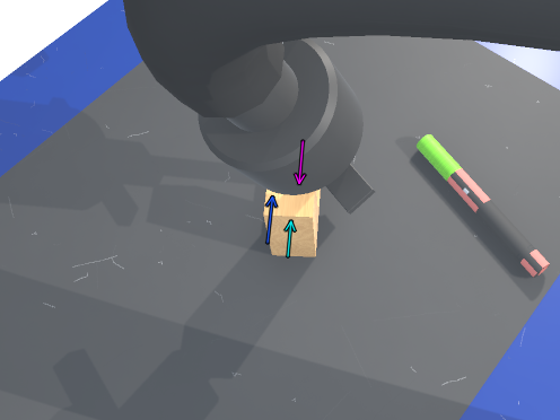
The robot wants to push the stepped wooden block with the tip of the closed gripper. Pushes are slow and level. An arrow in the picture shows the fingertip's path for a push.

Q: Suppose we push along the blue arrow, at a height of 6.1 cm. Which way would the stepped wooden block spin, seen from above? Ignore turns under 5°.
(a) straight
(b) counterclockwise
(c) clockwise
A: c
